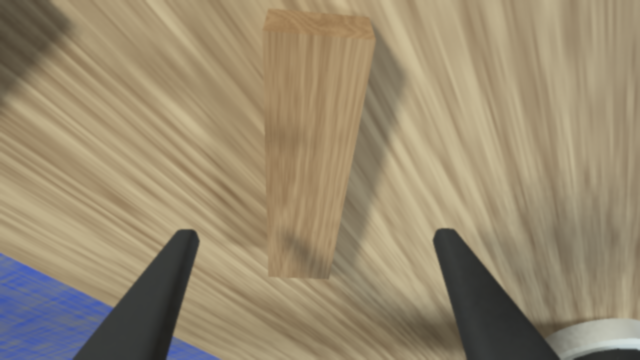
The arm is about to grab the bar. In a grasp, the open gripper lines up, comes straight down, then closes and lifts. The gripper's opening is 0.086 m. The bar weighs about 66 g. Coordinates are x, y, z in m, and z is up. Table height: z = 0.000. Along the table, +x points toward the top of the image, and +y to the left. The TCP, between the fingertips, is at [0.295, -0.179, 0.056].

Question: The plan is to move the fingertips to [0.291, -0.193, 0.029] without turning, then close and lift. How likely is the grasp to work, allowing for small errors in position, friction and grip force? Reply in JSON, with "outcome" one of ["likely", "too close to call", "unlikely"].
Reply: {"outcome": "unlikely"}

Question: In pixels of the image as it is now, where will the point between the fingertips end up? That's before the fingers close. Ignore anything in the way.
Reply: [350, 190]
